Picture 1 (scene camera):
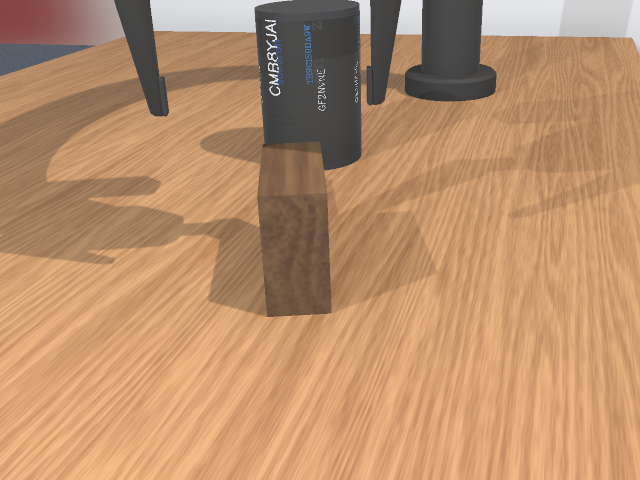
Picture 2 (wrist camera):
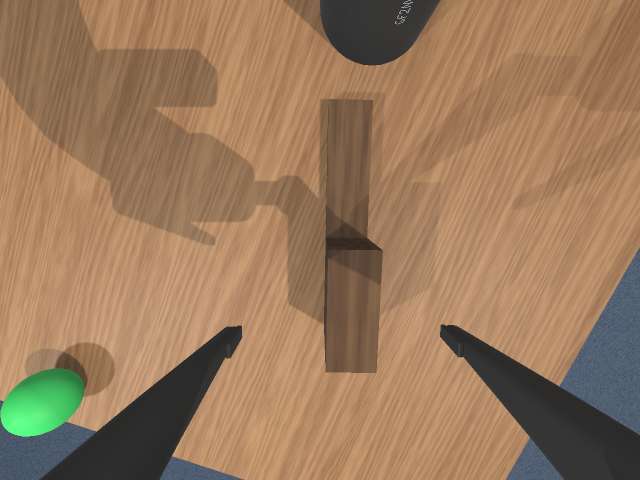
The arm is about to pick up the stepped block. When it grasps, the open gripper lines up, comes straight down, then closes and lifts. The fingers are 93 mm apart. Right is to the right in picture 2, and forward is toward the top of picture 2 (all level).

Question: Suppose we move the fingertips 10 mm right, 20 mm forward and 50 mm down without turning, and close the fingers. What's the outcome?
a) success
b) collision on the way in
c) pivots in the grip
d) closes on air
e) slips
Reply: a
